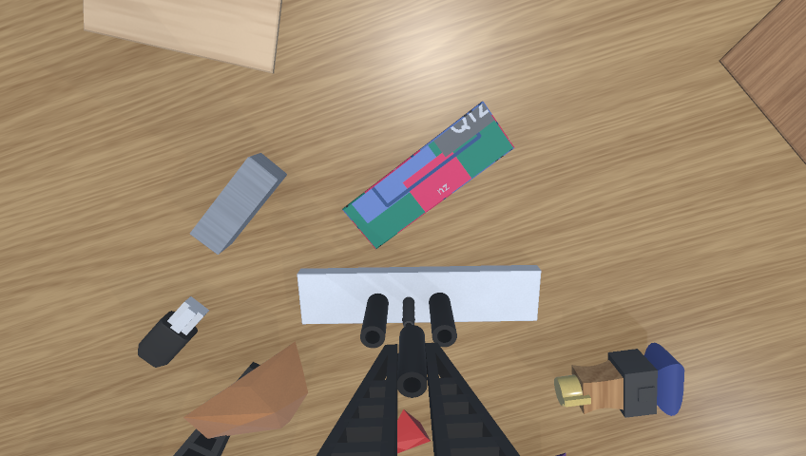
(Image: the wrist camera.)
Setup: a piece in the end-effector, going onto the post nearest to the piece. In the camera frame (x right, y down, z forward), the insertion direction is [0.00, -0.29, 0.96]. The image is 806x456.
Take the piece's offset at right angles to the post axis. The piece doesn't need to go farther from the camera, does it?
Yes, it does.
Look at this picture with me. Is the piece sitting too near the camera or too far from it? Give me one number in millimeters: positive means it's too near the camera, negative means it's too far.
+1.2 mm
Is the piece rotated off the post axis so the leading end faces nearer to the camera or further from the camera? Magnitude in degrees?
Nearer, 0.4°
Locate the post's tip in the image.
(408, 325)
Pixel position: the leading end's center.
(412, 335)
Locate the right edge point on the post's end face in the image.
(413, 325)
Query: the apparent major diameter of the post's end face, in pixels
10 px
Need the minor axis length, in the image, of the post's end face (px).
9 px
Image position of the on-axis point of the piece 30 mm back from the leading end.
(412, 382)
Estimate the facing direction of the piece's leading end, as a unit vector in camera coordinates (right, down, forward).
[0.01, -0.30, 0.95]
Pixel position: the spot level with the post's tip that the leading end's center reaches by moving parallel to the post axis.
(411, 323)
